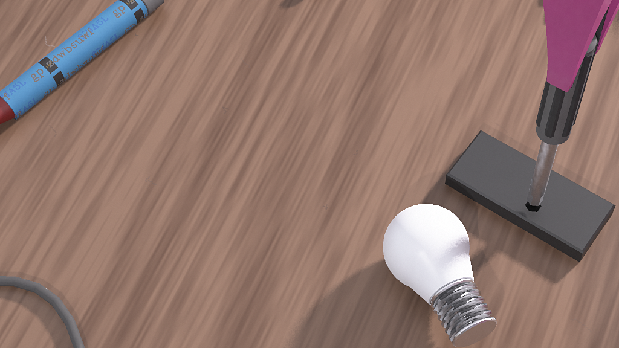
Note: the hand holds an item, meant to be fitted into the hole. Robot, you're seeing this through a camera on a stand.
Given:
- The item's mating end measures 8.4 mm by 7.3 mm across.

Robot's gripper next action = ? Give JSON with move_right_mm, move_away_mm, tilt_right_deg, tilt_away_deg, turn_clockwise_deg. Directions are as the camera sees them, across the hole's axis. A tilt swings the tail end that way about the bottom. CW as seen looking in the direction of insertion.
{"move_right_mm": 0.0, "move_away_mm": 0.0, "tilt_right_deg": 0, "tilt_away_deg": 0, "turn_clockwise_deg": 0}
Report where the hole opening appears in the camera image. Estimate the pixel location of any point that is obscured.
(533, 205)
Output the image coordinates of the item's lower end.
(534, 200)
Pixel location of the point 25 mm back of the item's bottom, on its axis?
(541, 176)
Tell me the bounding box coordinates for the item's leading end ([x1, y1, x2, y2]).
[528, 195, 540, 205]
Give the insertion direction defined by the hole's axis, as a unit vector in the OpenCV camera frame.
[0.03, 0.52, 0.85]
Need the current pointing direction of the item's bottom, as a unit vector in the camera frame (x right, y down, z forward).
[0.03, 0.52, 0.85]
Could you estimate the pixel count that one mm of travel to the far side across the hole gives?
1.6
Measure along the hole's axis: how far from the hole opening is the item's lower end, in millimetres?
5.5 mm
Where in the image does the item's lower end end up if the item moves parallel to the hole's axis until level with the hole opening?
(533, 205)
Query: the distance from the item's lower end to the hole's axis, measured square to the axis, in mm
0.0
